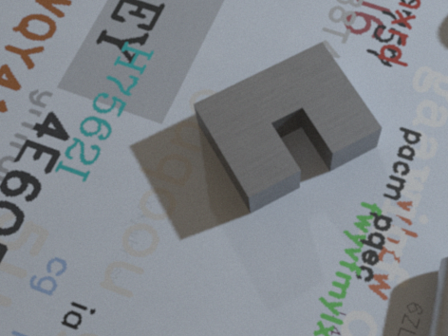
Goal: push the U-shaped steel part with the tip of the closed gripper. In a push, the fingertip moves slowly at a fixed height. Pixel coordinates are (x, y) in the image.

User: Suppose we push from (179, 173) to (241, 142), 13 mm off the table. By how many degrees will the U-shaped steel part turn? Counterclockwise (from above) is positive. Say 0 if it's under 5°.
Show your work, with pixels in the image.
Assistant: In the image, it goes mostly right.
The center of mass is at (285, 123).
The push's line passes through the center of mass.
Pushing right, through the center of mass, slides it with almost no turn.
Answer: 0
